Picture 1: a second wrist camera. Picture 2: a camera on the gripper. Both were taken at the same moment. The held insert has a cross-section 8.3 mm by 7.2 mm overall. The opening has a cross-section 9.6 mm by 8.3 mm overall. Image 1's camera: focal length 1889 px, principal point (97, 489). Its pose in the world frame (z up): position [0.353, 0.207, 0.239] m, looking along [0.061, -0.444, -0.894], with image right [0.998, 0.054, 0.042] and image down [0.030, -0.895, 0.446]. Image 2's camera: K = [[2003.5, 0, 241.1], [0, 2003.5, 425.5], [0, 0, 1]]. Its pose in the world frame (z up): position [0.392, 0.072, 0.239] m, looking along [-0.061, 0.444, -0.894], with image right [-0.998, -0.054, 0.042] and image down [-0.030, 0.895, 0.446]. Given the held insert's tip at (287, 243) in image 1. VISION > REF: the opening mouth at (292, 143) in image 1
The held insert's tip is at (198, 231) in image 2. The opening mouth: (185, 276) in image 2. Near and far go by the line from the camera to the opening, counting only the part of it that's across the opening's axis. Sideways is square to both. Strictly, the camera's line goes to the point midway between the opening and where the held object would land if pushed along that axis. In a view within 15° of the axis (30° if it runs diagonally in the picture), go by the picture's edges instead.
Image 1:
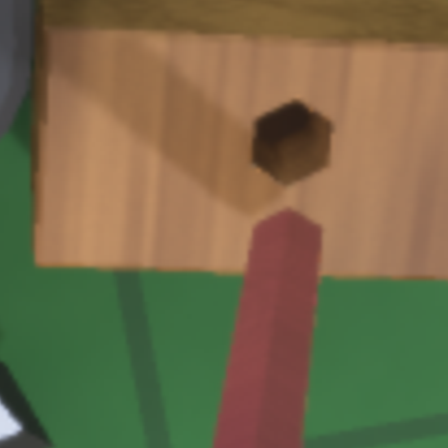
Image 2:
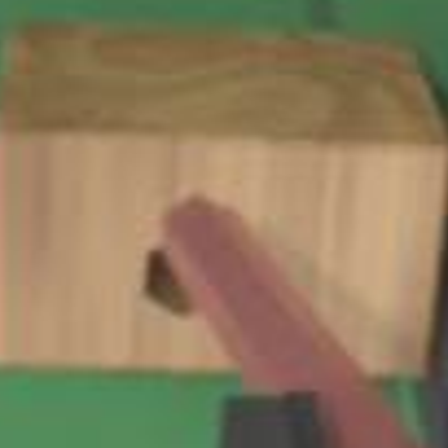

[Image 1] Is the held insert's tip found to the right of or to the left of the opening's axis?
left
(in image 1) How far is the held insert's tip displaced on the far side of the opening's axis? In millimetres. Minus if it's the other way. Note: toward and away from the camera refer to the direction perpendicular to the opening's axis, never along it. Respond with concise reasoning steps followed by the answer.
Image 1: tip at (287, 243), opening at (292, 143)
Image 2: tip at (198, 231), opening at (185, 276)
Let g be the gap along the axis, d the offset away from image 1's camera, and s the offset to the right in image 1
s ≈ -4.6 mm
In image 1 it looks 9.1 mm out along the axis: 0.31 g + 0.95 d + 0.03 s = 9.1
In image 2 it looks -4.4 mm out along the axis: 0.38 g - 0.85 d + 0.37 s = -4.4
Solving: g = 8.5 mm, d = 7.0 mm
Final answer: 7.0
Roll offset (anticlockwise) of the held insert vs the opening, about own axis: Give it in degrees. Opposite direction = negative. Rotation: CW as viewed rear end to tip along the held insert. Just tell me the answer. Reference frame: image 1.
3
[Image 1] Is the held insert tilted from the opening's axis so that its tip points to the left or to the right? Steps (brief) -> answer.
Tip at (287, 243)
30 mm back along its center line: (269, 371)
If it were straight, that would be at (331, 351)
The difference has a component of 65.0 px to the left
At about 11.08 px/mm, that's 65.0 / 11.08 = 5.9 mm
Its rear end leans asin(5.9 / 30) = 11° that way, so its tip points to the right
Final answer: right
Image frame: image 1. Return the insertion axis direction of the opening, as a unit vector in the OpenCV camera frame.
[-0.04, -0.45, 0.89]
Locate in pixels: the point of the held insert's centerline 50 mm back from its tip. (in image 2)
(330, 415)
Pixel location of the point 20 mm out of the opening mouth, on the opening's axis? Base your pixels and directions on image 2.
(188, 355)
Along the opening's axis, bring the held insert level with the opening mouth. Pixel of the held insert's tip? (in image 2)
(196, 202)
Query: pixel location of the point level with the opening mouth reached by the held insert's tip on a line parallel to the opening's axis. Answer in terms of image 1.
(277, 217)
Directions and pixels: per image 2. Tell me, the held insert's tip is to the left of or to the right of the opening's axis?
right
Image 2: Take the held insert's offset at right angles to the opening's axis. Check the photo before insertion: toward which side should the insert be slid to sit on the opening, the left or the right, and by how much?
The left, 1.5 mm
